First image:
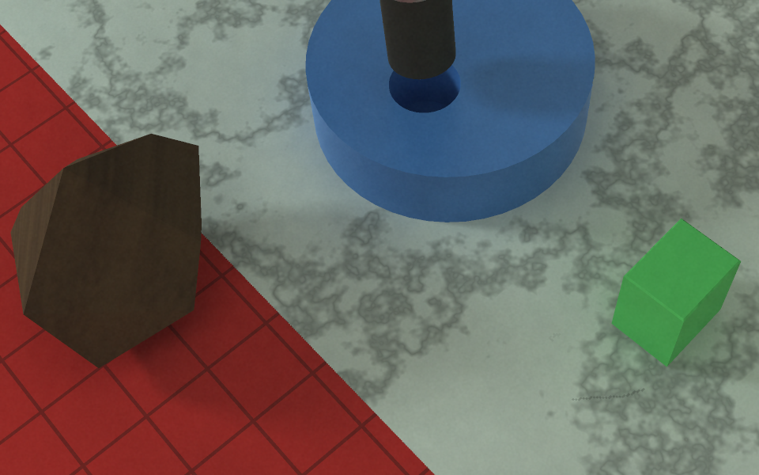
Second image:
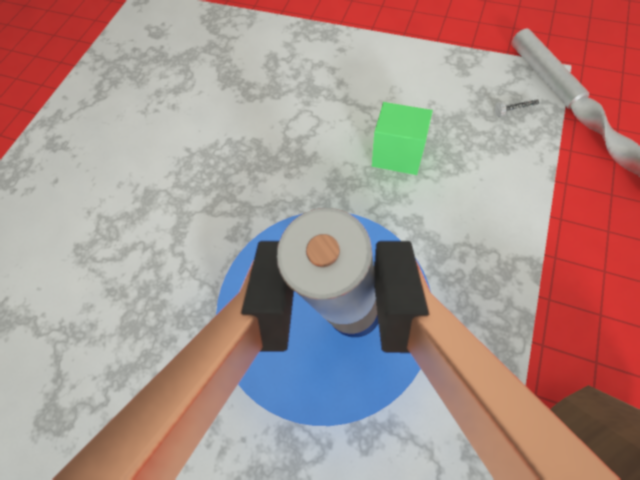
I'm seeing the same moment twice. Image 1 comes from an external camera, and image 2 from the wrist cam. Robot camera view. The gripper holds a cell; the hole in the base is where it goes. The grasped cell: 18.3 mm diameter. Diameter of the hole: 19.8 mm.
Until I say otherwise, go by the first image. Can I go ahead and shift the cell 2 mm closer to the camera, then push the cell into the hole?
No. Tilt the cell's tail end 3 deg right and 7 deg closer to the camera, pivoting on its tip. Then make that move, and slide it straight in.
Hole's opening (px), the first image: (424, 83)
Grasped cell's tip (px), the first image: (421, 56)
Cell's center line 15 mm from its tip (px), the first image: (417, 13)
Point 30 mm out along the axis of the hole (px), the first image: (421, 9)
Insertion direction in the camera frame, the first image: [0.06, 0.51, 0.86]
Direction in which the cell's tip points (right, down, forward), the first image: [0.11, 0.60, 0.79]
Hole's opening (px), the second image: (354, 310)
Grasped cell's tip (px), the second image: (351, 306)
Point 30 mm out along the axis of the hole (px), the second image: (354, 284)
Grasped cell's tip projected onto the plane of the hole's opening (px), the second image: (351, 313)
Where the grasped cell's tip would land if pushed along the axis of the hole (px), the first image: (422, 79)
